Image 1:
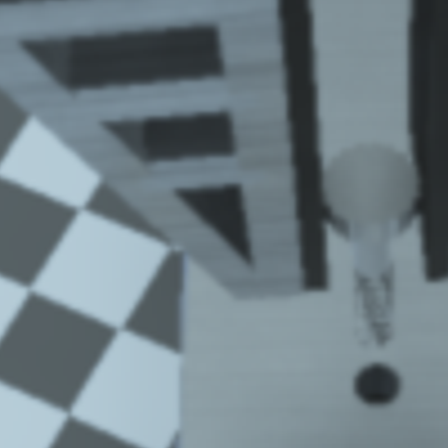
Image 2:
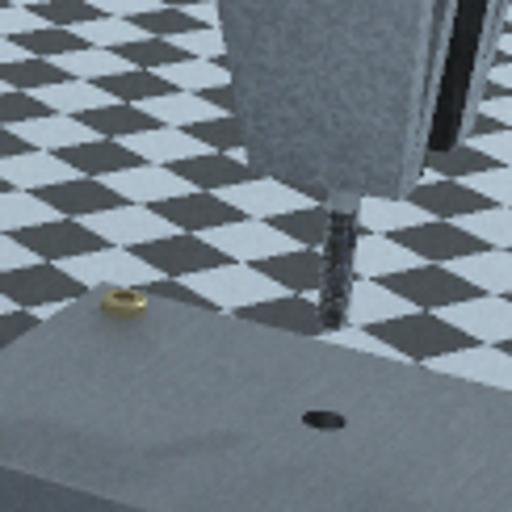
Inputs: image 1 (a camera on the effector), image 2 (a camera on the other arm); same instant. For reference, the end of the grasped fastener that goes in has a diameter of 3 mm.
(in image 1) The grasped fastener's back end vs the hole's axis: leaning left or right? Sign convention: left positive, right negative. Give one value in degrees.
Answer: 0.1
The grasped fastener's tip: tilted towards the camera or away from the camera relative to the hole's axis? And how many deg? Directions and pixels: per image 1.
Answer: towards, 0.6 deg
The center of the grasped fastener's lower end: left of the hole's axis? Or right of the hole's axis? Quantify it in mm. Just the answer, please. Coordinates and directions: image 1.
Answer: 0 mm
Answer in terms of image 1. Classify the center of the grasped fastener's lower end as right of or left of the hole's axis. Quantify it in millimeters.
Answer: 0 mm
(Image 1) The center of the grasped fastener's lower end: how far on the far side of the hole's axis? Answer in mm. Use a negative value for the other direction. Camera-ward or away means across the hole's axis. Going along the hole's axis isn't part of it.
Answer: 0
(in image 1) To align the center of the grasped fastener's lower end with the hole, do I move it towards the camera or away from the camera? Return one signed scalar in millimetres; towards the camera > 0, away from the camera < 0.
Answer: 0
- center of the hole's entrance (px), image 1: (377, 384)
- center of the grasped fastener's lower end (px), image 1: (374, 334)
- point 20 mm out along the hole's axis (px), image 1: (374, 267)
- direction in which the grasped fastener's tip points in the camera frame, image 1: [0.09, 0.45, 0.89]
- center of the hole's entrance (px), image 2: (324, 420)
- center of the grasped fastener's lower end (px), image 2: (331, 325)
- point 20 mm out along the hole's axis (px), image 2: (342, 220)
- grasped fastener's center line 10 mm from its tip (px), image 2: (342, 224)
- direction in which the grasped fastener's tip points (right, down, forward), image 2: [-0.03, 0.95, 0.32]
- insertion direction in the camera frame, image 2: [-0.02, 0.95, 0.32]
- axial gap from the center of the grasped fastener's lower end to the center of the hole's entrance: 10 mm
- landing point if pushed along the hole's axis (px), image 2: (323, 419)
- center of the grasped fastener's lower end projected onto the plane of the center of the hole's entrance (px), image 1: (375, 386)
